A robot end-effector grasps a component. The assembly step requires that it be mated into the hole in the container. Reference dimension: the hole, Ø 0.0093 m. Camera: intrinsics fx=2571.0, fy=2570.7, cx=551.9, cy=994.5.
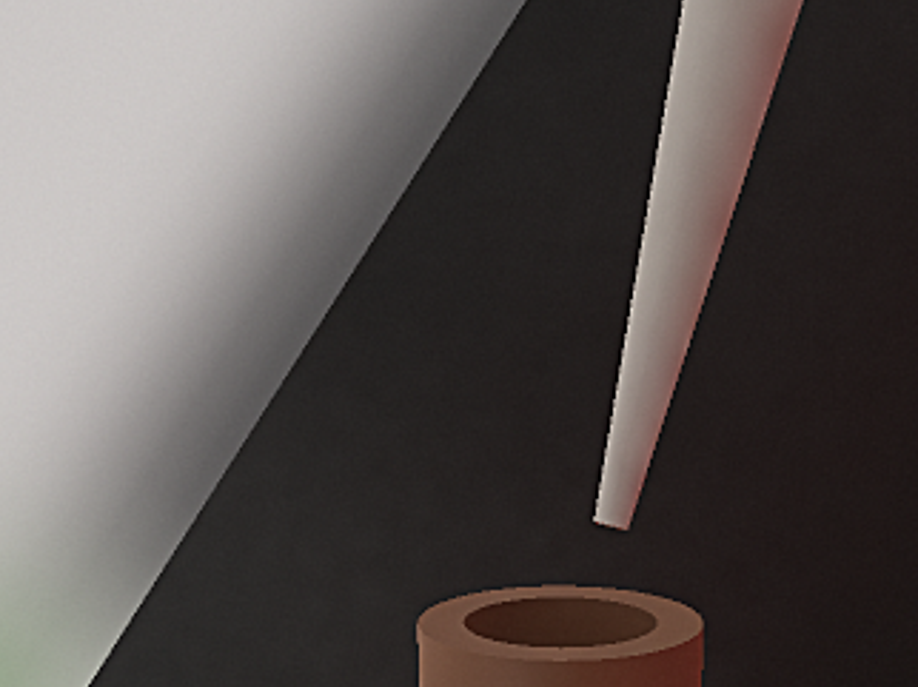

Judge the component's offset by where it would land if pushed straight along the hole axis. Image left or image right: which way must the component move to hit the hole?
Image left
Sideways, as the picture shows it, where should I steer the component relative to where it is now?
Further left
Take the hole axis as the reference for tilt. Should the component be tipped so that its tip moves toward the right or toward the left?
Its tip should move toward the right.
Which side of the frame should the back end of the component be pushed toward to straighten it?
Left
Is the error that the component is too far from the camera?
Yes
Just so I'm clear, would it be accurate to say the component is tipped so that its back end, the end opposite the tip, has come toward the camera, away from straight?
No
